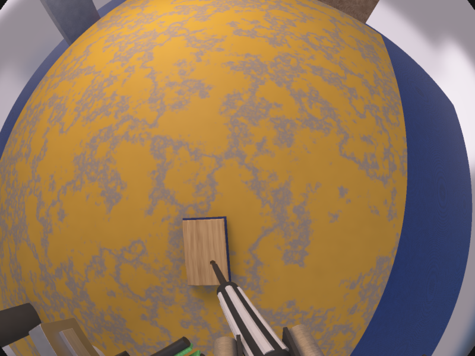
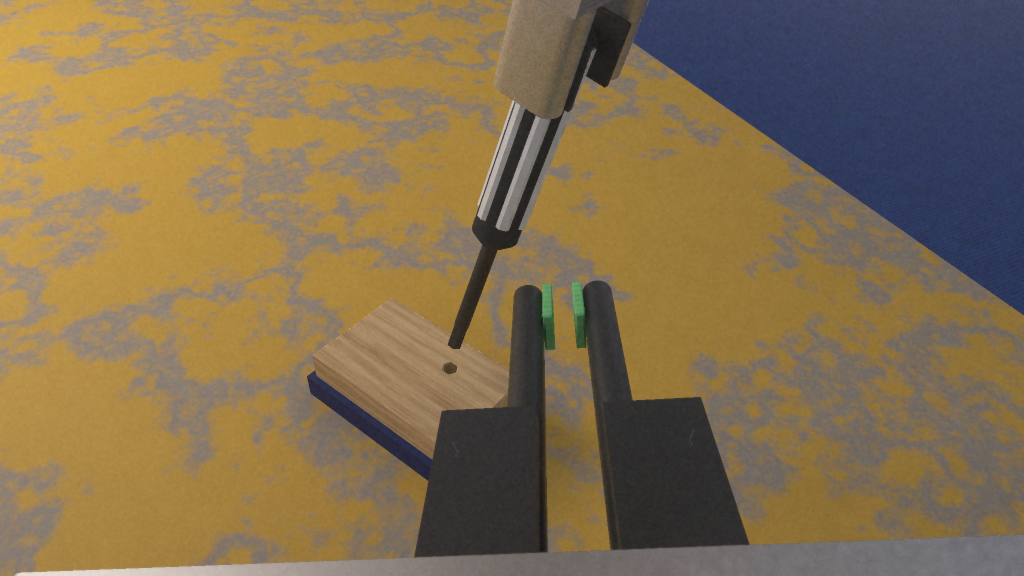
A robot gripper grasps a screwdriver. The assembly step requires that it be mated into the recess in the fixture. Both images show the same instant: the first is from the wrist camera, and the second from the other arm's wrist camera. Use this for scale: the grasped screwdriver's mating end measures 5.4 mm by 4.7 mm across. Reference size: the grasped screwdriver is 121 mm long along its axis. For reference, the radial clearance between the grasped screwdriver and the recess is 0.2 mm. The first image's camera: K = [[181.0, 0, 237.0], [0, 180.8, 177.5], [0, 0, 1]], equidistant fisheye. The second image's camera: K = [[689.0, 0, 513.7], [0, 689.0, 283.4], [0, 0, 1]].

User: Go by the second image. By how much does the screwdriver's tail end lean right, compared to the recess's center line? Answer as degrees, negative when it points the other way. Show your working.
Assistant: Tip at [454, 345]
50 mm back along its center line: [494, 234]
If it were straight, that would be at [453, 236]
The difference has a component of 41.6 px right
At about 3.12 px/mm, that's 41.6 / 3.12 = 13.3 mm
Its tail end leans asin(13.3 / 50) = 15° that way, so its tip points left
So: 15
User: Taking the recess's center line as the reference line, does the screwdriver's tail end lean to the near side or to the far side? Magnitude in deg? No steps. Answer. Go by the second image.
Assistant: Far side, 4°
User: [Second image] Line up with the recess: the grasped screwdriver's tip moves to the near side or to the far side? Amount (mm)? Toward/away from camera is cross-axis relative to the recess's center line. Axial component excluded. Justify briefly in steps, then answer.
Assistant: The second image: tip at [454, 345], recess at [450, 367]
The first image: tip at [214, 265], recess at [212, 263]
Let g be the gap along the axis, d the offset away from the second image's camera, and s the offset to the right in the second image
s ≈ 1.6 mm
In the second image it looks 8.2 mm out along the axis: 0.66 g + 0.75 d = 8.2
In the first image it looks 1.6 mm out along the axis: 0.24 g - 0.87 d + 0.43 s = 1.6
Solving: g = 10.4 mm, d = 1.8 mm
So: Near side, 1.8 mm
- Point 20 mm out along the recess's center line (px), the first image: [211, 268]
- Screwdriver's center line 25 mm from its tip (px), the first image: [220, 276]
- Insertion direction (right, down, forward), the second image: [-0.05, 0.75, 0.66]
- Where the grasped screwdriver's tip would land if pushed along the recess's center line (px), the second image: [454, 364]
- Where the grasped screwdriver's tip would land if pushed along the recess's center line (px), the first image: [215, 262]
